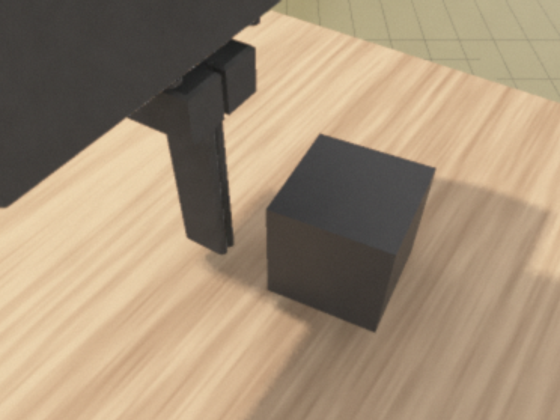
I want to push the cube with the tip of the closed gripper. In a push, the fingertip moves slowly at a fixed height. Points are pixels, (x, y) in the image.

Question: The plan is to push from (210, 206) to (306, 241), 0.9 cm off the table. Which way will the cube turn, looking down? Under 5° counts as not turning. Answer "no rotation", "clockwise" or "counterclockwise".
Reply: no rotation

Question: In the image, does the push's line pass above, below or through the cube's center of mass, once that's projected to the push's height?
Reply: Through it

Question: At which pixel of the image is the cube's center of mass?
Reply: (347, 232)
